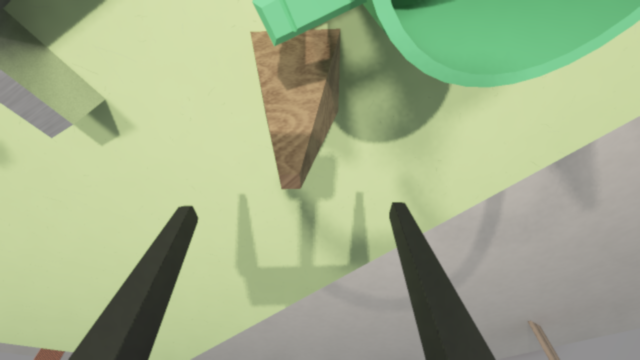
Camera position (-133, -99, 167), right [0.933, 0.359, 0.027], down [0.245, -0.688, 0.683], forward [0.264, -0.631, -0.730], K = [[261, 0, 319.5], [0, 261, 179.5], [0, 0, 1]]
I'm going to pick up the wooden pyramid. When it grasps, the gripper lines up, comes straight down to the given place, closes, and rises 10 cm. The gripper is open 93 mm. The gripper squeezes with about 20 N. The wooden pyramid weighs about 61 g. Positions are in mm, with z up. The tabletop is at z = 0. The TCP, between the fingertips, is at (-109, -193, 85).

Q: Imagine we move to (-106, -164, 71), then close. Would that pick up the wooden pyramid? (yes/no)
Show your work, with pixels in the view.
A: Open fingertips: (215, 149) and (420, 146)
Their height above the table: 71 mm
Way in: clear.
The fingers overlap it by 28 mm from their tips.
Width at the pads: 19 mm
Once gripped, the pads press on it about 15° from head-on.
Weight: about 61 g
Center of mass: (297, 95), 5 mm horizontally from the middle of where it's gripped
The pads can hold that.
Answer: yes

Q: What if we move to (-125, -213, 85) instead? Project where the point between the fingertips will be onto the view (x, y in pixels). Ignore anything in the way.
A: (252, 227)

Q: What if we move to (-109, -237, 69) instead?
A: (274, 234)

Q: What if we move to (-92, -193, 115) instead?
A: (329, 274)

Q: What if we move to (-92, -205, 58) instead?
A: (316, 194)

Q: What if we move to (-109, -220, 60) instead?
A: (282, 205)

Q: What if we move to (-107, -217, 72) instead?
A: (285, 219)

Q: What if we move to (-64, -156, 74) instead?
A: (409, 165)

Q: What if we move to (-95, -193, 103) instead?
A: (321, 248)
